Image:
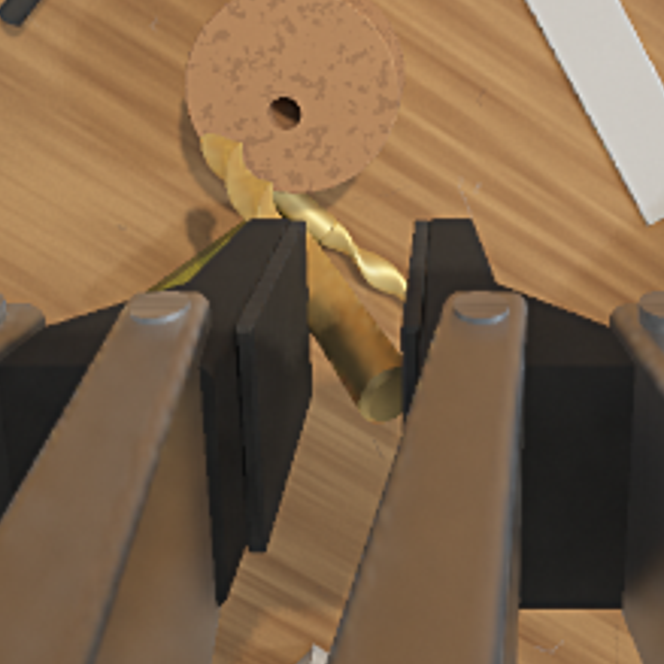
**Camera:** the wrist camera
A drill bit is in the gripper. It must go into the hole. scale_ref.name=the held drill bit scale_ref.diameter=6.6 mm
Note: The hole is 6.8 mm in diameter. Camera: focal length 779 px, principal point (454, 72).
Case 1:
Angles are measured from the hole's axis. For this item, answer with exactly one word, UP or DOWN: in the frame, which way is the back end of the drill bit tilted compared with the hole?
DOWN
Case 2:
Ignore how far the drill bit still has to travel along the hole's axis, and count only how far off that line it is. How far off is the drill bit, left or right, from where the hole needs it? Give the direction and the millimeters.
8 mm left
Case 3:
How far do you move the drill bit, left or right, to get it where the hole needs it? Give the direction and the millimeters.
8 mm right
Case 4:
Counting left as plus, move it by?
-8 mm
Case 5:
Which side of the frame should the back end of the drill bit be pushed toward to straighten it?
Left
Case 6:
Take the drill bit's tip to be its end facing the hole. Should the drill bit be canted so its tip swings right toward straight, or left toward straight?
Right
